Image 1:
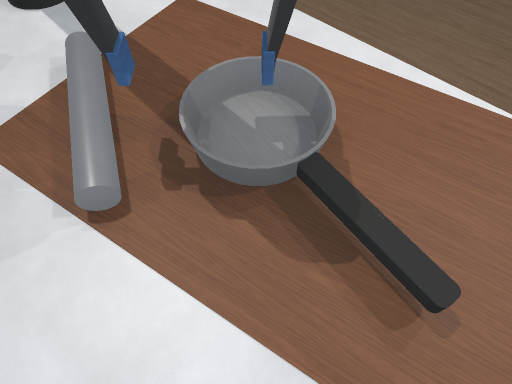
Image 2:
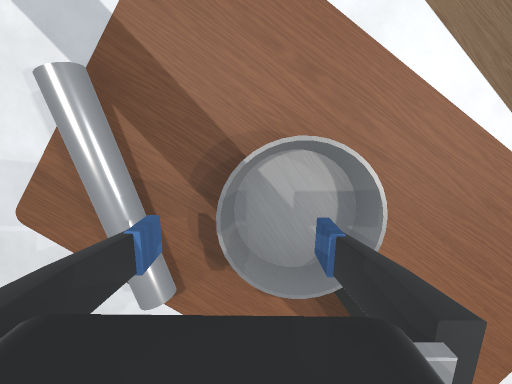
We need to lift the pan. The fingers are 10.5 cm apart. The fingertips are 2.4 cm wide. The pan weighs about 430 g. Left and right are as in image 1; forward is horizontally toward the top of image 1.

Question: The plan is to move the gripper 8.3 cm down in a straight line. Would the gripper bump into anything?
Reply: Yes
